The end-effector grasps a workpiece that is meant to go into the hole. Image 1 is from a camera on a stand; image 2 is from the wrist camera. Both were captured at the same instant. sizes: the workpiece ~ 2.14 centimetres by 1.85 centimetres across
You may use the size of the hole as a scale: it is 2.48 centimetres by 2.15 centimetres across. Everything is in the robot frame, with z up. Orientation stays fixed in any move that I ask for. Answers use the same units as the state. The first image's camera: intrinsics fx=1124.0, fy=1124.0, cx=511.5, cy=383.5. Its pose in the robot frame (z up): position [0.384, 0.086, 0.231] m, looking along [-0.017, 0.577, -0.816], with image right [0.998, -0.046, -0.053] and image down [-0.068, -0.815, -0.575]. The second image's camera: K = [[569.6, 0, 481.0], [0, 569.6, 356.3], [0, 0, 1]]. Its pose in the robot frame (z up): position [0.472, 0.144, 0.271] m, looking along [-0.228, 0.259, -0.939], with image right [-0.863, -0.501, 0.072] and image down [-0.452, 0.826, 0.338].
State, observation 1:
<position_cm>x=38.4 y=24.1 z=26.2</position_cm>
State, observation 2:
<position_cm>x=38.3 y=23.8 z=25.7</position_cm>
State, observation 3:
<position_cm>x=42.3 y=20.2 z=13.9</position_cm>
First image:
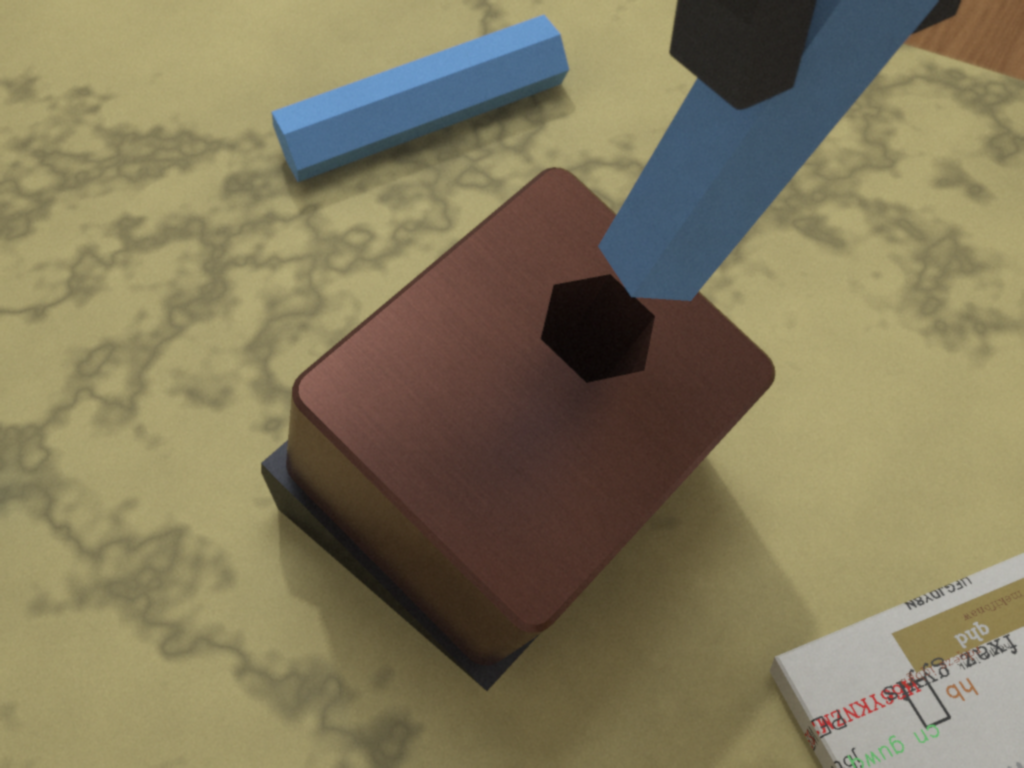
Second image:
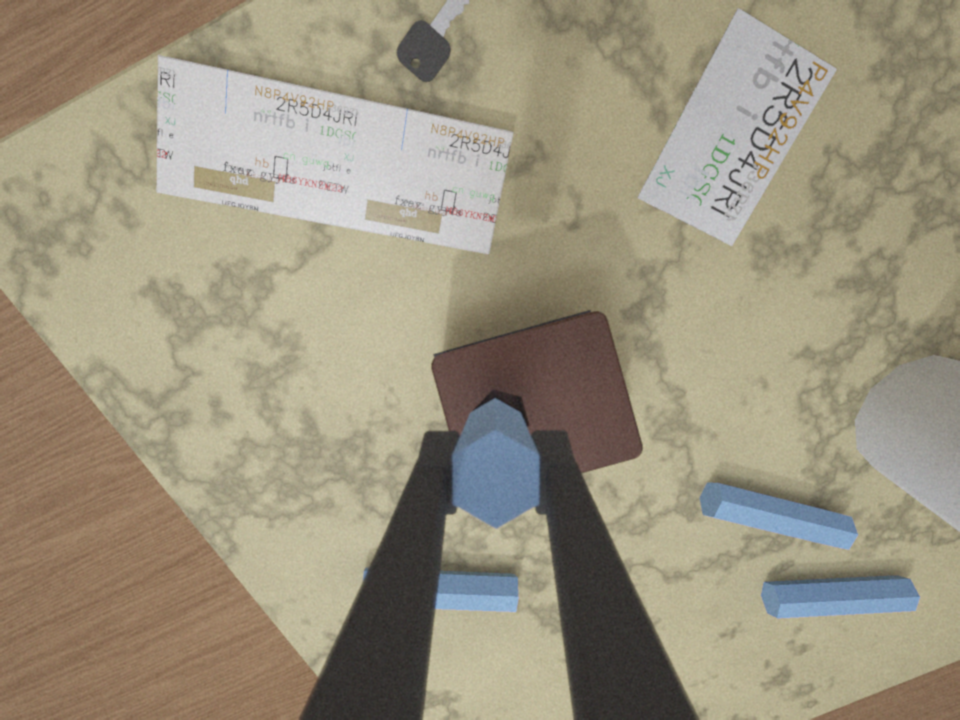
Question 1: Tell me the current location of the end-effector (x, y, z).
x=42.3 y=20.2 z=13.9

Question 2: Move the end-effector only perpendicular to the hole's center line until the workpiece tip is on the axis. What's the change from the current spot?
x=-0.2 y=-0.1 z=0.0
